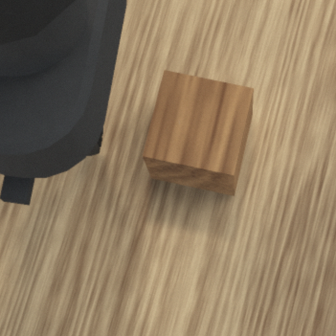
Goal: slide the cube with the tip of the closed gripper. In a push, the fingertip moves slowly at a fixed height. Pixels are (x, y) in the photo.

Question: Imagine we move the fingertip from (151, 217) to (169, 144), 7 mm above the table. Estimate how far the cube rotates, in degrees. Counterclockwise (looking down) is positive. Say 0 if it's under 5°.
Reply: -42
